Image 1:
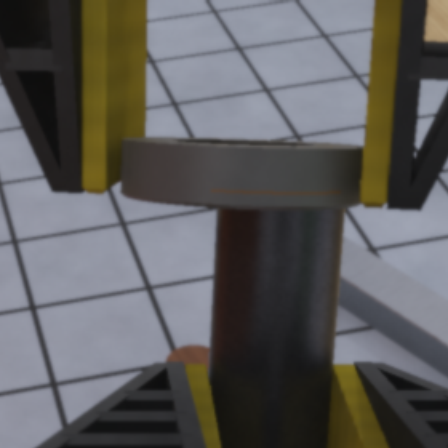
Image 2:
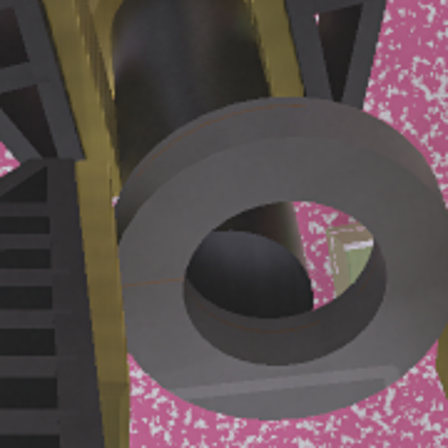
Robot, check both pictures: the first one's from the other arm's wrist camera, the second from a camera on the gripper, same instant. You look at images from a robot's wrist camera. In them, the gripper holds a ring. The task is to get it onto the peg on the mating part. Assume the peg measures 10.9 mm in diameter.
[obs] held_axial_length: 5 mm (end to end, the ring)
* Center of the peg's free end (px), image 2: x=222, y=305
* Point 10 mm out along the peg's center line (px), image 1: x=288, y=81
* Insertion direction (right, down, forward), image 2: [0.00, -0.56, 0.83]
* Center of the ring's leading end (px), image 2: x=275, y=240
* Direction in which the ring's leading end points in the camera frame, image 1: [-0.03, 0.97, 0.23]
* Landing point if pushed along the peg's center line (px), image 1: x=240, y=205
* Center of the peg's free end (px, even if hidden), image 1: x=280, y=202
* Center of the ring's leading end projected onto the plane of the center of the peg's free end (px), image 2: x=274, y=235
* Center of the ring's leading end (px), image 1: x=240, y=199
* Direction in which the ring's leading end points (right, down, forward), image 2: [0.00, -0.56, 0.83]
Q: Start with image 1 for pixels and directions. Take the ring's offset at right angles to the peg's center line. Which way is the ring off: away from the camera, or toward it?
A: toward
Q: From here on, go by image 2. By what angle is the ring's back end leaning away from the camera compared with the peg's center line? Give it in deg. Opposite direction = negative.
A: 0.0
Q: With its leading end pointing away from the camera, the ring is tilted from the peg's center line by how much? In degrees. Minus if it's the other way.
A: 0.0
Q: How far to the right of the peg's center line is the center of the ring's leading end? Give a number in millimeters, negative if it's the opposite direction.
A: +4
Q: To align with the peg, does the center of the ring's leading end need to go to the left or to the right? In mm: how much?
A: 4 mm left
